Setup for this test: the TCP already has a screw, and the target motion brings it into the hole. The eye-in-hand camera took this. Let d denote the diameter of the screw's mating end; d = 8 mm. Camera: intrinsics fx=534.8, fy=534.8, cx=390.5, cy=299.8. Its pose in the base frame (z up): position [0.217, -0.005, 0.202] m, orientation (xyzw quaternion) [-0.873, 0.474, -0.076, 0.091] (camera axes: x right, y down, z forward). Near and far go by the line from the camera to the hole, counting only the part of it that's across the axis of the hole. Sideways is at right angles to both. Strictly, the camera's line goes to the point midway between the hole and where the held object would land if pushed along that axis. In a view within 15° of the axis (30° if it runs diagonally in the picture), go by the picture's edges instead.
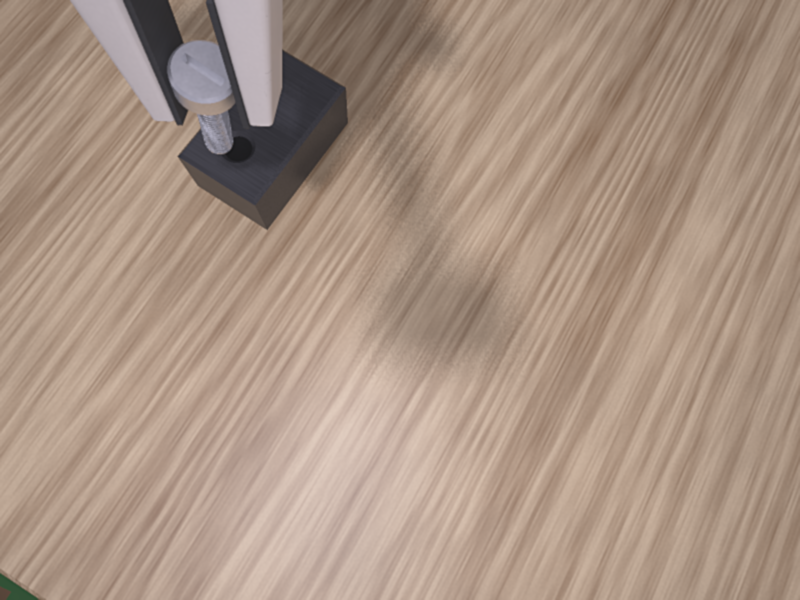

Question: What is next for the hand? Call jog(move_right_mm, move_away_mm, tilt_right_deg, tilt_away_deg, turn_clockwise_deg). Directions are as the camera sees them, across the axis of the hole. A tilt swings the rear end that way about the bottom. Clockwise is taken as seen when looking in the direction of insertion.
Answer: jog(4.4, 7.6, -6, 10, 0)
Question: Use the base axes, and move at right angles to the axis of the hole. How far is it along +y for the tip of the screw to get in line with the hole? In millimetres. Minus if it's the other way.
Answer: +4
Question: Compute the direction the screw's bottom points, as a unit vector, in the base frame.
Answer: [-0.01, 0.20, -0.98]
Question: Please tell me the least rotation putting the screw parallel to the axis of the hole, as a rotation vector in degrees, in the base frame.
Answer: [-11, -1, 0]
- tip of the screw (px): [219, 141]
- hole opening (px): [237, 146]
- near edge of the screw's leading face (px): [224, 153]
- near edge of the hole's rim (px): [243, 158]
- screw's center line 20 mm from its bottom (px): [211, 109]
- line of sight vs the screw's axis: 24°
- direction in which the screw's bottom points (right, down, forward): [-0.22, 0.13, 0.97]
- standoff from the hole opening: 18 mm
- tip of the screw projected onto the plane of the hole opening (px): [234, 171]
